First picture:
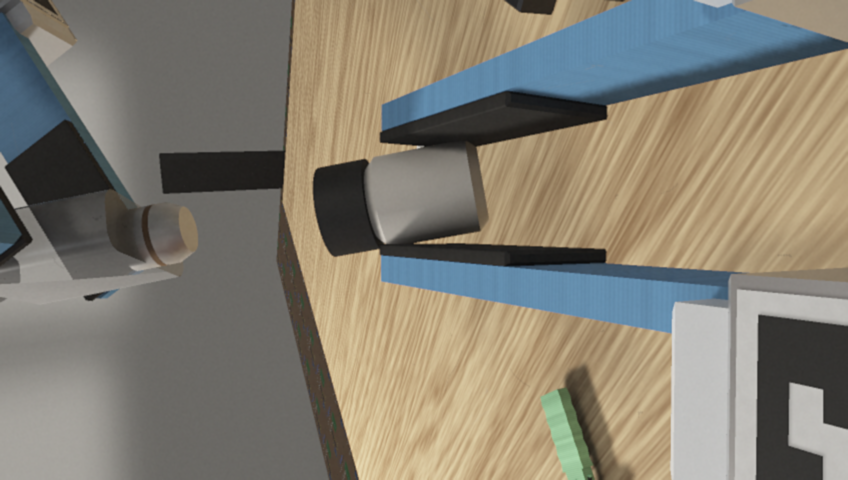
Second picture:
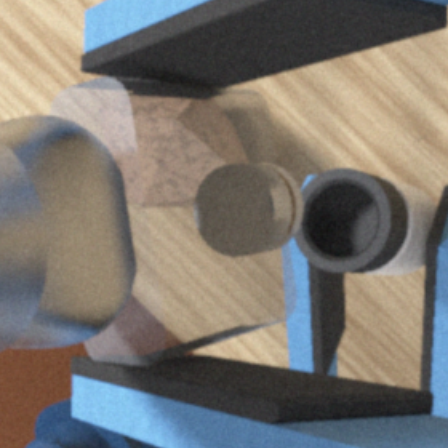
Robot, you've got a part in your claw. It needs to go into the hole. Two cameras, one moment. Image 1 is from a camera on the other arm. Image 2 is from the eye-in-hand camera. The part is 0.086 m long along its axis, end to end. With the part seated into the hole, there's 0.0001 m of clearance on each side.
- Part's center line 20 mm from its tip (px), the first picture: (78, 251)
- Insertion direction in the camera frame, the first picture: [0.98, -0.17, -0.11]
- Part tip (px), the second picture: (273, 206)
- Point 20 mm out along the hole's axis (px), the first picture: (220, 232)
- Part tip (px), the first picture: (188, 229)
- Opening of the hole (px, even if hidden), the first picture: (328, 212)
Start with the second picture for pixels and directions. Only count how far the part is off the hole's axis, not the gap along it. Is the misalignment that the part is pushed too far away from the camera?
No
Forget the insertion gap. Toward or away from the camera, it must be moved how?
Away from the camera
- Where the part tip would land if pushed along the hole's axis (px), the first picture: (326, 203)
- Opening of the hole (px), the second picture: (339, 220)
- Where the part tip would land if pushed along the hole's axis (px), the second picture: (349, 219)
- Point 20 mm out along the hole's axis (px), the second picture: (282, 210)
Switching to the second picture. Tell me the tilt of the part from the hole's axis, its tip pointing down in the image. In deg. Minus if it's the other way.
-8
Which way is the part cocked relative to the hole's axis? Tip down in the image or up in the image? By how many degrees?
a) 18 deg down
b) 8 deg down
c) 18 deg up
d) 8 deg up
d
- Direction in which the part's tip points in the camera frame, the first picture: [0.98, -0.20, 0.02]
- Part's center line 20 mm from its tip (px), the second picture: (188, 216)
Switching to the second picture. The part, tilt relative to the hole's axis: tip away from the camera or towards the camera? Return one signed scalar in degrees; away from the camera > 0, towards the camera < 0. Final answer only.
-1
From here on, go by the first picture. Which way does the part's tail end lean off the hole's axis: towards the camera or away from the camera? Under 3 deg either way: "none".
Towards
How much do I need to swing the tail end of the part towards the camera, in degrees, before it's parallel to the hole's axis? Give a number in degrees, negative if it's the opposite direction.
-8
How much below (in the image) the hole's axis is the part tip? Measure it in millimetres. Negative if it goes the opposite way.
-1.6
